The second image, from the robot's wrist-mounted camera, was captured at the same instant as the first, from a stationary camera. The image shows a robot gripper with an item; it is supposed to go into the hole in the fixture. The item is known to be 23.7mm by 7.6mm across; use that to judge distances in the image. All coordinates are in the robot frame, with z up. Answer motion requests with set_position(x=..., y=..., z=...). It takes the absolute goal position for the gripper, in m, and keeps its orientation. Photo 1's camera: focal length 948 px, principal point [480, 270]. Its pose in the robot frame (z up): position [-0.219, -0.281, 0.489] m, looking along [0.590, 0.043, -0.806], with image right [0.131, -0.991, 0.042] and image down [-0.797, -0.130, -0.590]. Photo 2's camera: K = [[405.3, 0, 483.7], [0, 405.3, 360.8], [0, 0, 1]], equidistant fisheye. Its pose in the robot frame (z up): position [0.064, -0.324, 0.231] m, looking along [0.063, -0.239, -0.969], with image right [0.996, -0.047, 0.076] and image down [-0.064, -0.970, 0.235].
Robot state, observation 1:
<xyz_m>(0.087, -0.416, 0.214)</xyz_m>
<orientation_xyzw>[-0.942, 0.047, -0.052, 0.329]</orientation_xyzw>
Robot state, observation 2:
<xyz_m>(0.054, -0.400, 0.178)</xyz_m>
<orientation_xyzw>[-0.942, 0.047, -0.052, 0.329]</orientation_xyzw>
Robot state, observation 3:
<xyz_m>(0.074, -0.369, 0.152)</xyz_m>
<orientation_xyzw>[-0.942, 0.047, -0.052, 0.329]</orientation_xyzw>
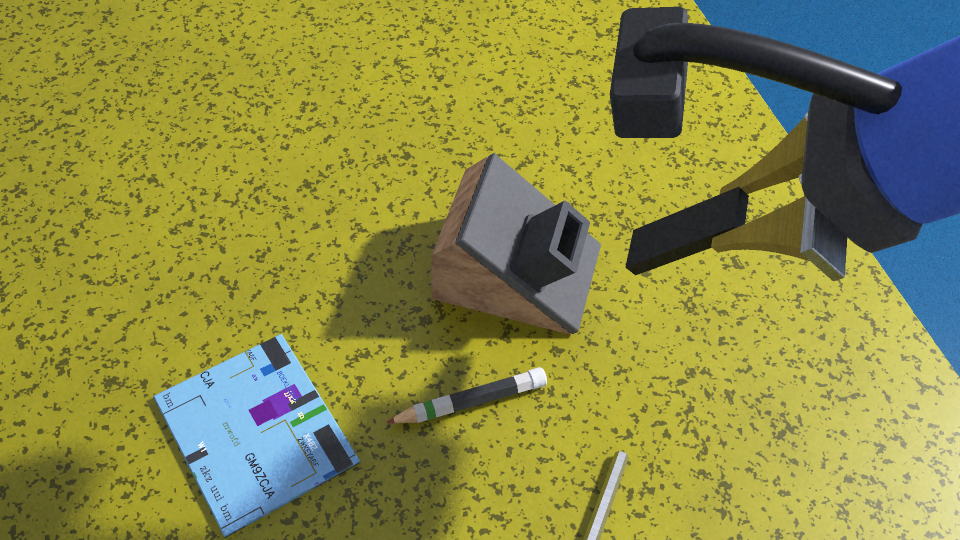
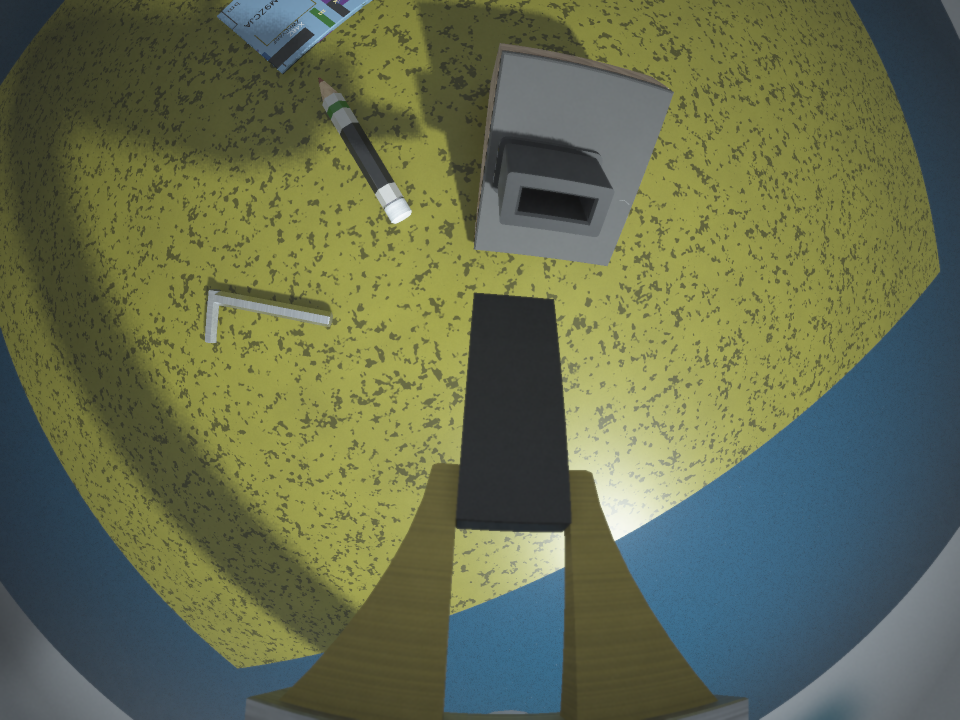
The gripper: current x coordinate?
0.074 m
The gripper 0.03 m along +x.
set_position(x=0.104, y=-0.369, z=0.152)
